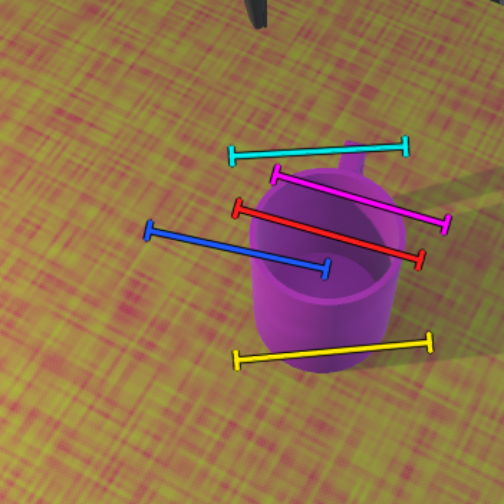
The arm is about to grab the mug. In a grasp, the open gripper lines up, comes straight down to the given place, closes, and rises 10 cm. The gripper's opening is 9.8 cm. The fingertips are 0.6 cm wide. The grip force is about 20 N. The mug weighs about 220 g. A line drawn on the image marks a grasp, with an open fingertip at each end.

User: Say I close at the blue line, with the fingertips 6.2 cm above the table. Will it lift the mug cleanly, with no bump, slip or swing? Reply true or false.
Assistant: true
